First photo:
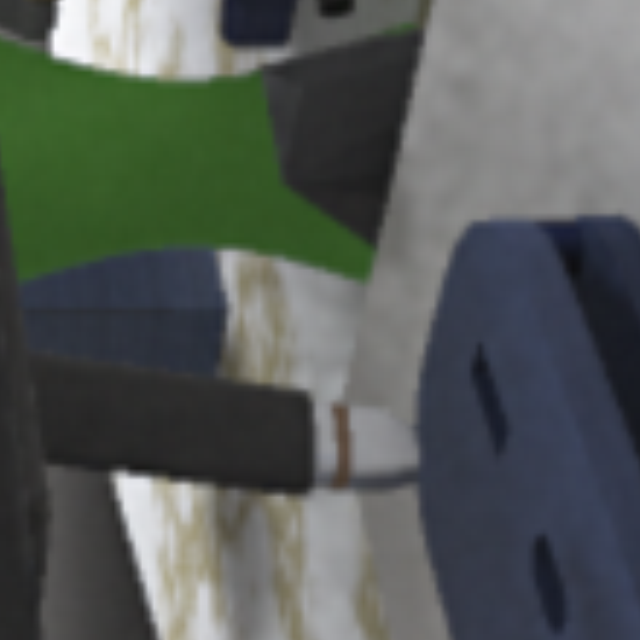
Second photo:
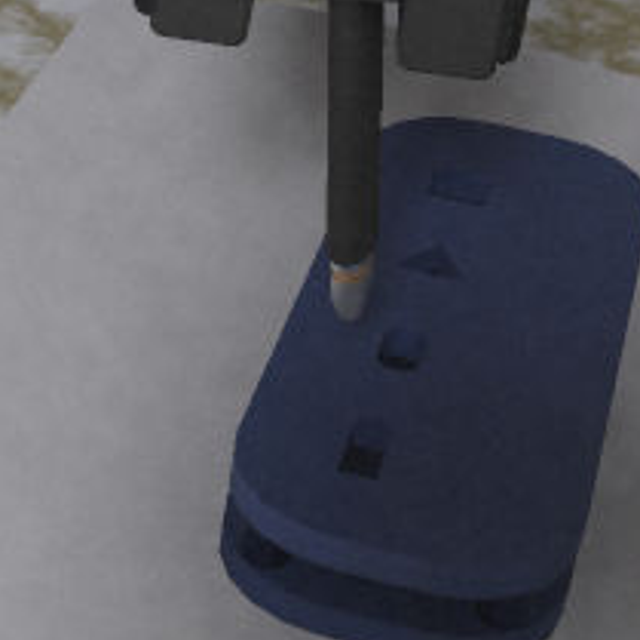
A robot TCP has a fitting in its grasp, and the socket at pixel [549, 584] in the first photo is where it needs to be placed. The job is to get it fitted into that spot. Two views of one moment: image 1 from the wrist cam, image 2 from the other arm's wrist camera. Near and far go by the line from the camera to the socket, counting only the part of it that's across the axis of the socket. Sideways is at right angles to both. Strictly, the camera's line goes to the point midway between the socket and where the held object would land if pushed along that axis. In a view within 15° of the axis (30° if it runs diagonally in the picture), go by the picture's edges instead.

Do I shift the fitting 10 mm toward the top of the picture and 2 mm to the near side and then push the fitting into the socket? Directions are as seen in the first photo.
Not yet. That move goes the wrong way. Tilt the fitting's tail end 9° toward the bottom of the picture, pivoting on its tip. Shift the fitting 10 mm toward the bottom of the picture and 2 mm to the near side. Then push it straight in.

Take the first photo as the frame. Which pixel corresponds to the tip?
(412, 455)

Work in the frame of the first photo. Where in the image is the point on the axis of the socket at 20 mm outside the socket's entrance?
(271, 603)

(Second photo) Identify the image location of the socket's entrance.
(401, 349)

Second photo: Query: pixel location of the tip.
(351, 305)

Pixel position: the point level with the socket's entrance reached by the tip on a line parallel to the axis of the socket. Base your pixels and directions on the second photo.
(337, 383)

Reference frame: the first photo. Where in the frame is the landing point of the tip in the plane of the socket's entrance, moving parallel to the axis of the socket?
(534, 447)

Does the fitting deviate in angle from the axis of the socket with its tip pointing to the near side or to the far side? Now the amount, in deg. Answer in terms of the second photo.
6° to the far side

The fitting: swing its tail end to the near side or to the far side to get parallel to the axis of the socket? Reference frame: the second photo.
far side
